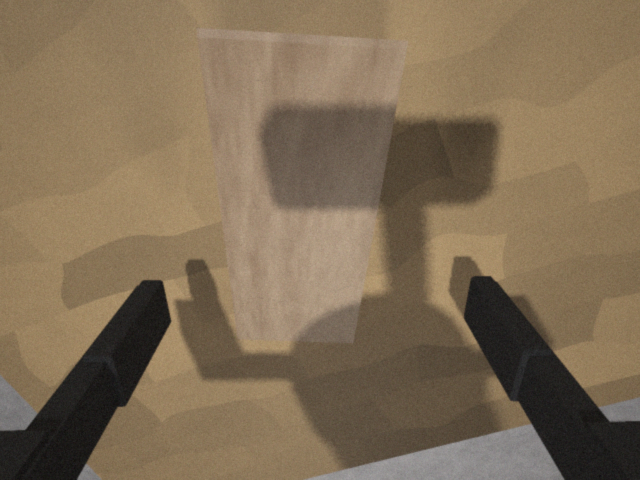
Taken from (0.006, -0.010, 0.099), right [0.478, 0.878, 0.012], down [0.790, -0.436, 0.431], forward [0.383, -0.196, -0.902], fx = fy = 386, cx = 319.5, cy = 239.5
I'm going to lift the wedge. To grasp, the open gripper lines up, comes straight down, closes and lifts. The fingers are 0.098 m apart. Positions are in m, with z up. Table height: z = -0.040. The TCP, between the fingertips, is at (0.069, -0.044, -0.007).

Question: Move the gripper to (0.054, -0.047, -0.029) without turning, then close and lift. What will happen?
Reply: It's held firmly, and lifts cleanly.
